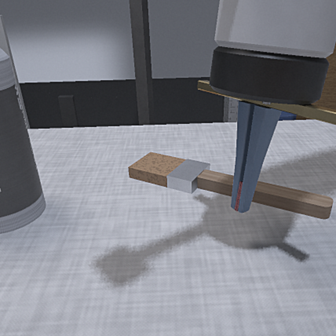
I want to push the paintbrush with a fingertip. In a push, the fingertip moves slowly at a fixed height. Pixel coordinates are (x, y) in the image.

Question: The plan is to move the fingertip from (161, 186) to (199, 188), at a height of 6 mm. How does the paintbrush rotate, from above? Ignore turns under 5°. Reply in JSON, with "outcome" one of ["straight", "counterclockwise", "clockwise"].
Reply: {"outcome": "straight"}
